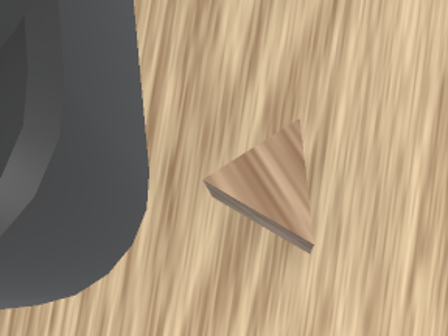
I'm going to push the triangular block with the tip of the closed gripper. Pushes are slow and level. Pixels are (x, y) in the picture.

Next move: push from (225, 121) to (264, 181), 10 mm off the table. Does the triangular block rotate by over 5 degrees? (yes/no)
no
